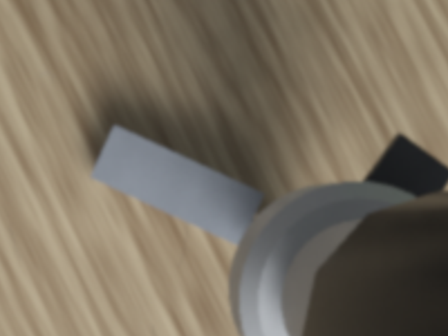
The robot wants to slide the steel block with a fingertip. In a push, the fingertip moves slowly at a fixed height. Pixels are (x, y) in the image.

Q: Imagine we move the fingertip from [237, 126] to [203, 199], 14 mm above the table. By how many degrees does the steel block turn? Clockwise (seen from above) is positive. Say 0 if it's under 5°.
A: 24
